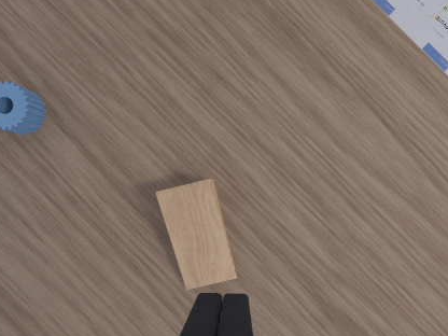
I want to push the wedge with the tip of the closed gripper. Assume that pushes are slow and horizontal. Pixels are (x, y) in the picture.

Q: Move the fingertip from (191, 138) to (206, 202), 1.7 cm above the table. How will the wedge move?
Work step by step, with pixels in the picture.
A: In the picture, it goes mostly down.
The center of mass is at (195, 222).
The push's line passes right of the center of mass.
Pushing down, right of the center of mass, turns it clockwise.
Answer: It slides, and turns clockwise by about 20° (seen from above).
